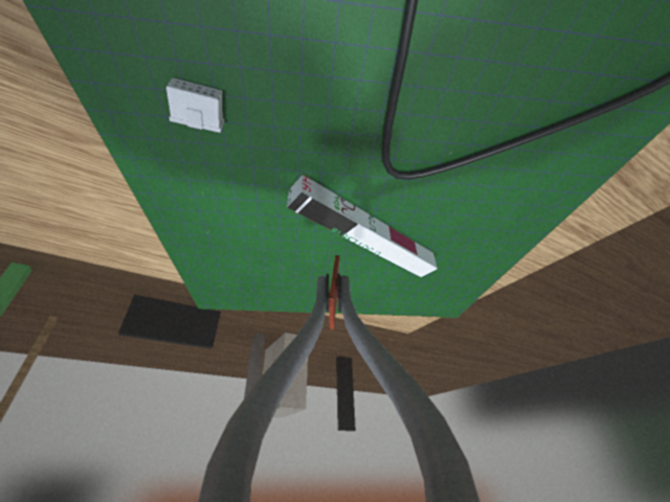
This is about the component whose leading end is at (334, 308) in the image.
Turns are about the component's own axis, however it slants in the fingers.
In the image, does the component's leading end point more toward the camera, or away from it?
Away
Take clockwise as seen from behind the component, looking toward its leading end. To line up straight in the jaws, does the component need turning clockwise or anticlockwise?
Anticlockwise
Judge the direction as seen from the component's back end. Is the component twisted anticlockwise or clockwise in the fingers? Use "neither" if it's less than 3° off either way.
Clockwise
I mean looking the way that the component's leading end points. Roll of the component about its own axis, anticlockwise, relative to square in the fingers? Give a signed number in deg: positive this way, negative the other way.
-8
